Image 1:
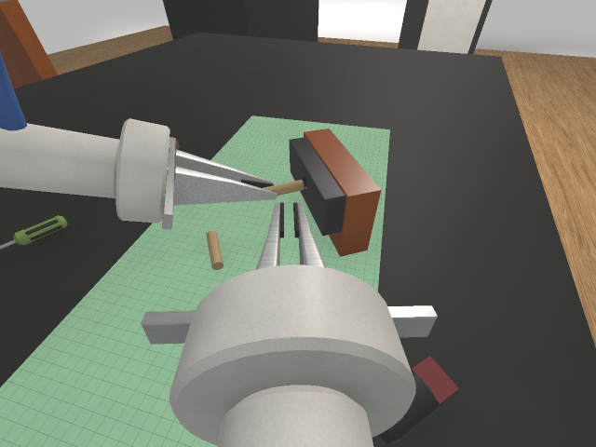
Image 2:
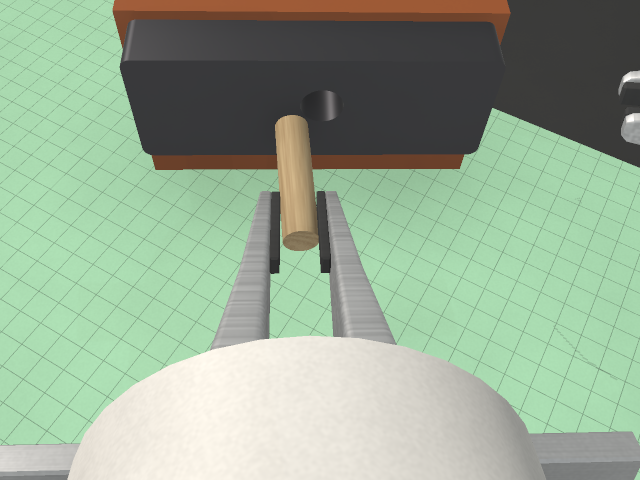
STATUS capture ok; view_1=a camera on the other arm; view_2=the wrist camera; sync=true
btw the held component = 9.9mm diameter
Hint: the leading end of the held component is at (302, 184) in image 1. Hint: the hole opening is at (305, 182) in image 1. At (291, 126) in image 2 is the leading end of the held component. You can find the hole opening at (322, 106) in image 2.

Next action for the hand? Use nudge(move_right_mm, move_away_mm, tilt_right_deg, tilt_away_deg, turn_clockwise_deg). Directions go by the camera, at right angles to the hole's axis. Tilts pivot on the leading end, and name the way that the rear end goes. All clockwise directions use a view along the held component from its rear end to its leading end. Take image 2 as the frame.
nudge(9.2, -7.8, -3, 0, 0)
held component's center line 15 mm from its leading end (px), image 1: (287, 188)
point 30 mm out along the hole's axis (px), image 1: (273, 188)
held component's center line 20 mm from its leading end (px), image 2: (295, 179)
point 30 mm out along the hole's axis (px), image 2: (325, 188)
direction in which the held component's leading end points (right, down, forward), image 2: [-0.09, -0.84, 0.54]
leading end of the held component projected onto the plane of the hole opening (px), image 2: (291, 125)
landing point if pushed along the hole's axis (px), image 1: (302, 184)

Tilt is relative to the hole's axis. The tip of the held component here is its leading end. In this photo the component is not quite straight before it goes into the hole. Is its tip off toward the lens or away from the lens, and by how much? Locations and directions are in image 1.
Away from the lens, 2°
